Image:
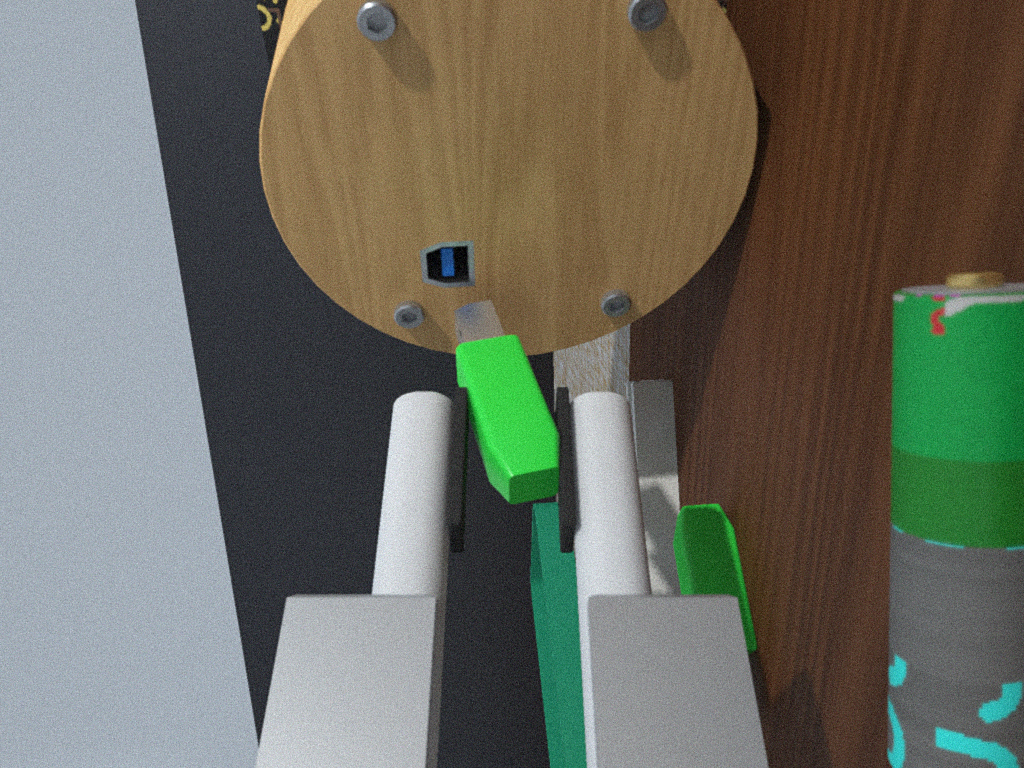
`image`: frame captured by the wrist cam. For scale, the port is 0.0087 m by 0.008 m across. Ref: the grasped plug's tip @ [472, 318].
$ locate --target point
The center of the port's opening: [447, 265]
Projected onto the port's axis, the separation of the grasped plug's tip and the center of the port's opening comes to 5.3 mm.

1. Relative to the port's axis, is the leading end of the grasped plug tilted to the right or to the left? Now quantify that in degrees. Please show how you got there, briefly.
Leading end at [472, 318]
30 mm back along its center line: [512, 426]
If it were straight, that would be at [482, 433]
The difference has a component of 30.8 px to the right
At about 5.85 px/mm, that's 30.8 / 5.85 = 5.3 mm
Its rear end leans asin(5.3 / 30) = 10° that way, so its leading end points to the left
Final answer: Left, 10°

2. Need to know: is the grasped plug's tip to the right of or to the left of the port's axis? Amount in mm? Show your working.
Leading end at [472, 318], port at [447, 265]
Gap along the axis ≈ 5.3 mm
Pushed straight in, it lands at [471, 301]
Its miss has a component of 21.3 px to the right
Scale that way ≈ 5.14 px/mm
Offset = 21.3 / 5.14 = 4.1 mm
Final answer: Right, 4.1 mm

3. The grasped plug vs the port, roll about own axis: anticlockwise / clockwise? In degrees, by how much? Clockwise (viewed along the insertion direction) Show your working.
Across its leading end, its midline runs from [454, 321] to [491, 315]
Matched to the port, that would run from [454, 321] to [491, 315]
So it's rolled about 0°
Final answer: 0°

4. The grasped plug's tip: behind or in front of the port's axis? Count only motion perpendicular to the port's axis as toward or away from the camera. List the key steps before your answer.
Leading end at [472, 318], port at [447, 265]
Gap along the axis ≈ 5.3 mm
Pushed straight in, it lands at [471, 301]
Its miss has a component of 37.3 px away from the viewer
Scale that way ≈ 4.03 px/mm
Offset = 37.3 / 4.03 = 9.3 mm
Final answer: Behind

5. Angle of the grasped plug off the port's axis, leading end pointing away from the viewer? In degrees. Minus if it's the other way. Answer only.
1
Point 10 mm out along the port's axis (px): [449, 298]
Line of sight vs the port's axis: 37°
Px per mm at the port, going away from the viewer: 4.2
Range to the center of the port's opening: 17.1 cm
